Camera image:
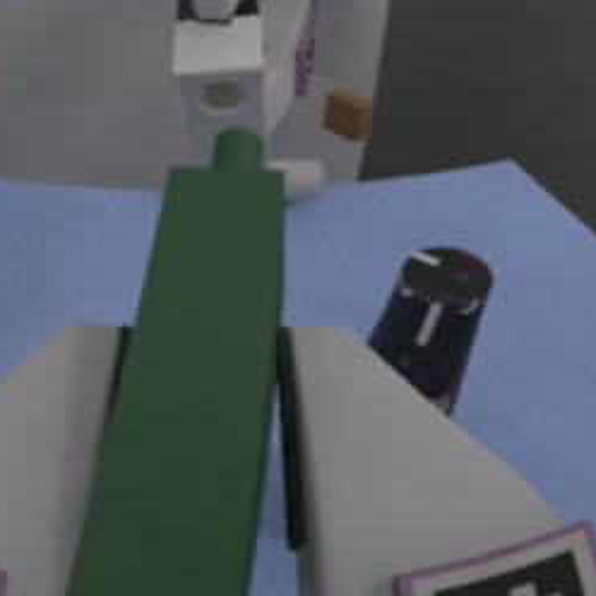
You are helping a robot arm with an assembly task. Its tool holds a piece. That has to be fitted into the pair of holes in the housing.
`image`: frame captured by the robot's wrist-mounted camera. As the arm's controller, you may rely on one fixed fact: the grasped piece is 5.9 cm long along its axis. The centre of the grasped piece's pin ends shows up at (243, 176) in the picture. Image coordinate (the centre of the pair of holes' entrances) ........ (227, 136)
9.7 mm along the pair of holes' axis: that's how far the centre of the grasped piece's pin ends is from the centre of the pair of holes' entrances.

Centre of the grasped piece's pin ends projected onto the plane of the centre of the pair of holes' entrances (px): (241, 124)

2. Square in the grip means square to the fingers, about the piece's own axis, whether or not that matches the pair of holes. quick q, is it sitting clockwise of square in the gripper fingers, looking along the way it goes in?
no

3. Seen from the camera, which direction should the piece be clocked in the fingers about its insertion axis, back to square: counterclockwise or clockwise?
clockwise

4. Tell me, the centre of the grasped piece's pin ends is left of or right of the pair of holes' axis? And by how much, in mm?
2.1 mm right

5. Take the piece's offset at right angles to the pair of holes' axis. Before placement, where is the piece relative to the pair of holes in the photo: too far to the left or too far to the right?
It's too far to the right.

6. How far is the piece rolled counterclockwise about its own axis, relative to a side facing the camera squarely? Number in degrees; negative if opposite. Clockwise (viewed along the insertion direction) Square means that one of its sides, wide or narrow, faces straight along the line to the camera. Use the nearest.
6.4

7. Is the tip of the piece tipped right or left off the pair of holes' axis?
Right

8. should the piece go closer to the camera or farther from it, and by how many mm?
farther from the camera, 3.0 mm

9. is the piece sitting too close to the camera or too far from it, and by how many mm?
too close to the camera, 3.0 mm
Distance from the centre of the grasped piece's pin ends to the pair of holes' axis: 3.7 mm
